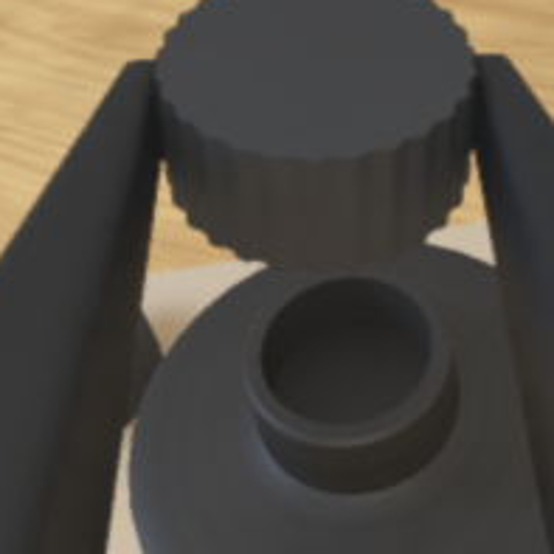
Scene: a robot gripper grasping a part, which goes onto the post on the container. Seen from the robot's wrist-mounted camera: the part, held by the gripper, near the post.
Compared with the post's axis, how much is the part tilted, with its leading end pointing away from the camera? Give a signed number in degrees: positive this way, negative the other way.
1
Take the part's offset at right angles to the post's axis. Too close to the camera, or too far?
Too close.
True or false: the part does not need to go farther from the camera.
False
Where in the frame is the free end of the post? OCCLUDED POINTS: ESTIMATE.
(345, 345)
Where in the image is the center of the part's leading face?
(316, 155)
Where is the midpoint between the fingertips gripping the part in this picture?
(316, 83)
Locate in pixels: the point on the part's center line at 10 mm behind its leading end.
(315, 88)
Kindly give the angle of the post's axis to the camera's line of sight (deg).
41
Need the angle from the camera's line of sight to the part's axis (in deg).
49
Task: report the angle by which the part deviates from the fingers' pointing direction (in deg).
90
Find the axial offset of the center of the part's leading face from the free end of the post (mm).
35.6
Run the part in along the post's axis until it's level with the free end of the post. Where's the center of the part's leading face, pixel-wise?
(359, 361)
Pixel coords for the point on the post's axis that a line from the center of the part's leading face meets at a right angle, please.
(301, 142)
